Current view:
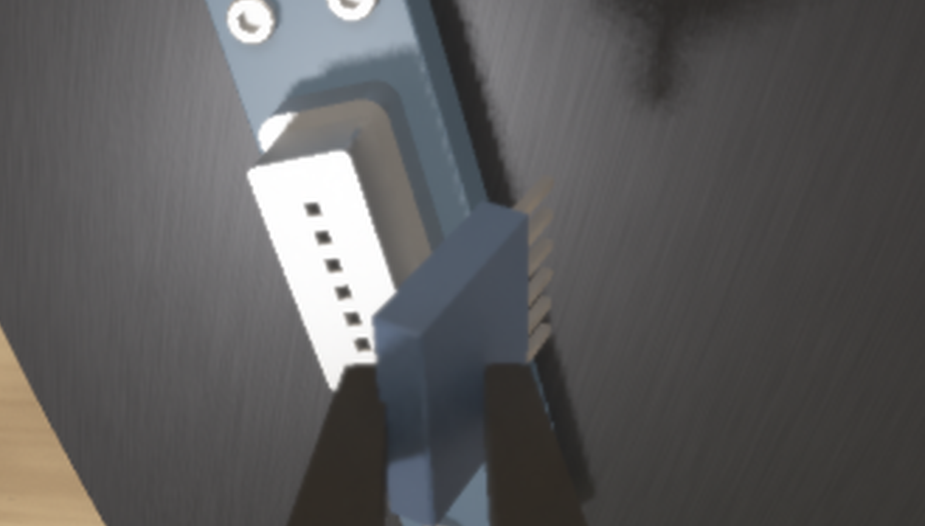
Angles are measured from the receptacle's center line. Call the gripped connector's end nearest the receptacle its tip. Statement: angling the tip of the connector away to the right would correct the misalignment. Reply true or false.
false
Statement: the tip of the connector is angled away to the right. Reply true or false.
true
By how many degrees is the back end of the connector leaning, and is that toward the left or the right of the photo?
16°, toward the left.
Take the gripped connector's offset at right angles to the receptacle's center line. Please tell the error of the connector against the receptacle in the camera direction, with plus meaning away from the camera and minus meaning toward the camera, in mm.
-16.4 mm
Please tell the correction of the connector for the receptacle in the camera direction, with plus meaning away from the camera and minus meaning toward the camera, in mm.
+16.4 mm
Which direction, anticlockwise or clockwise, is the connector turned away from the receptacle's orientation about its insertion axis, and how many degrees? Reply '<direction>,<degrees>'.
clockwise,16
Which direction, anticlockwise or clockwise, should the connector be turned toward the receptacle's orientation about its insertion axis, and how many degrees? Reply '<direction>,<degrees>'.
anticlockwise,16
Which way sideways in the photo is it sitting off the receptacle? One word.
right
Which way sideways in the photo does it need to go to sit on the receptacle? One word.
left
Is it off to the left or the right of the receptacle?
right
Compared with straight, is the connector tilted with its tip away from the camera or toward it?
It's tilted with its tip toward the camera.
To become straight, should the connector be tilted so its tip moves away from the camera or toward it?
It should be tilted so its tip moves away from the camera.
